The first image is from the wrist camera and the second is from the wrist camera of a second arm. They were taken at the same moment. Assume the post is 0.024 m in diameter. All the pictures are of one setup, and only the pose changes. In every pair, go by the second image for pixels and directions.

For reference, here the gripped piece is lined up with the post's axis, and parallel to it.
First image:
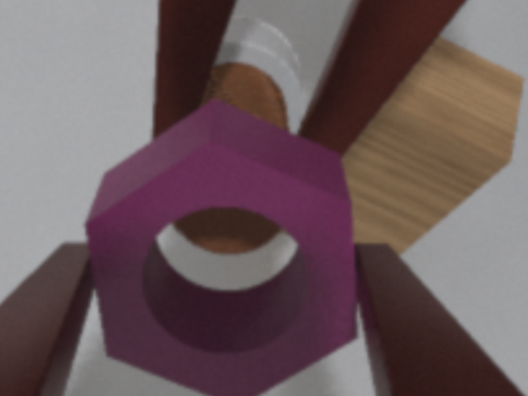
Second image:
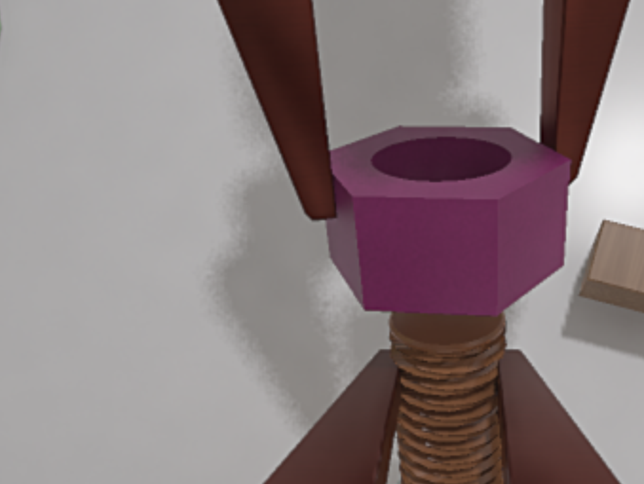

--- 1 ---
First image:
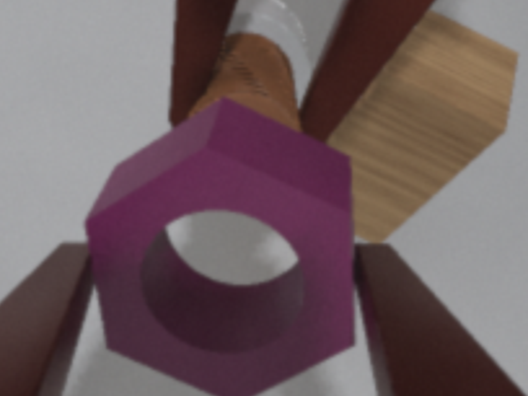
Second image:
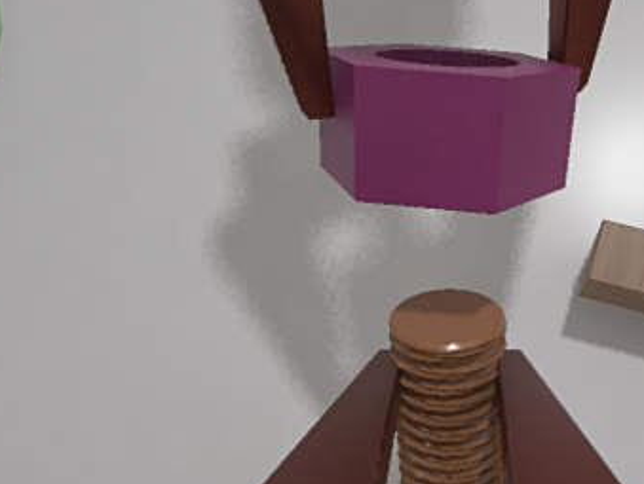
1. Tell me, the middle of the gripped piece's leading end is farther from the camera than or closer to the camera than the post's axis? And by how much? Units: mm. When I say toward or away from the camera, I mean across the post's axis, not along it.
farther, 2.4 mm
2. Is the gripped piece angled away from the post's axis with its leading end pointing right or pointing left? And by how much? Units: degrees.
left, 5°
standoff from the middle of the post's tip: 27.2 mm

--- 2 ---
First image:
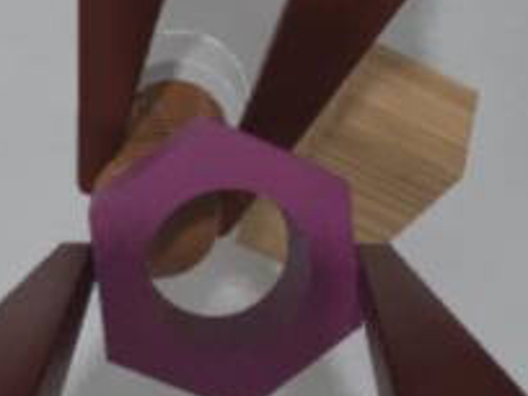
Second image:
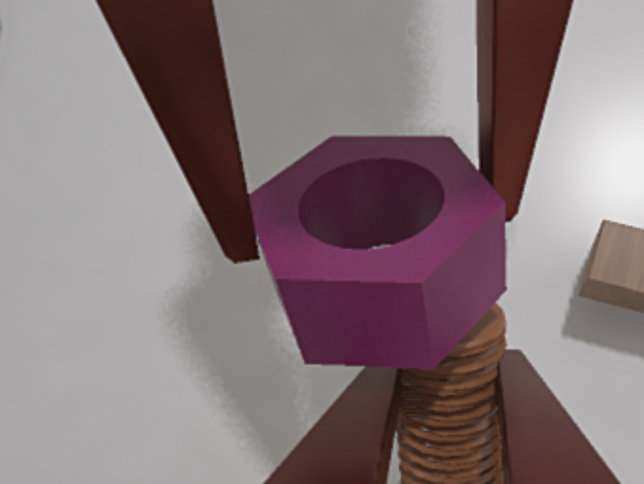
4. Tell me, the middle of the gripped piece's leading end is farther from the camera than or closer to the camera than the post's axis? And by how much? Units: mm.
closer, 2.2 mm
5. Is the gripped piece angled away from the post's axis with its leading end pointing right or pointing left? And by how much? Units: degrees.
right, 4°
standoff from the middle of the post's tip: 7.9 mm

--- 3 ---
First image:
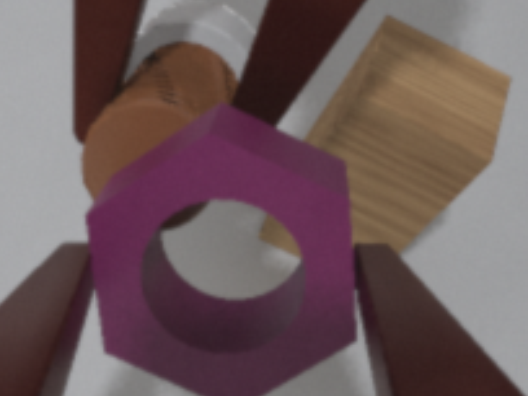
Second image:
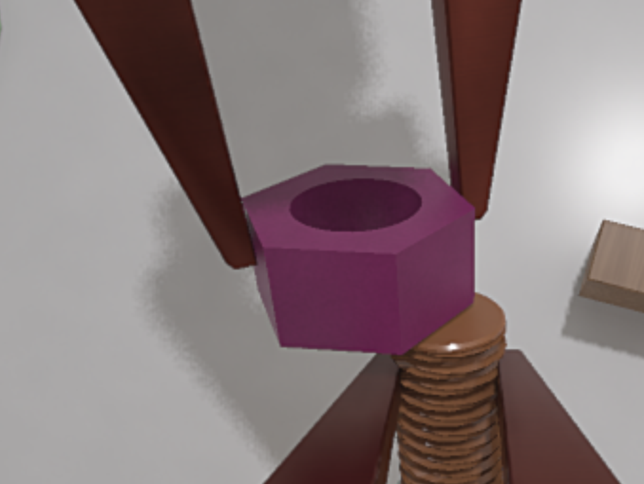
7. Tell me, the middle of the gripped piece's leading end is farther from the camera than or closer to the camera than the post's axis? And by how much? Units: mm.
farther, 6.8 mm
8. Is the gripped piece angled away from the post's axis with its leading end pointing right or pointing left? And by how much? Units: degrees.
left, 1°
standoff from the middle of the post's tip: 1.5 mm
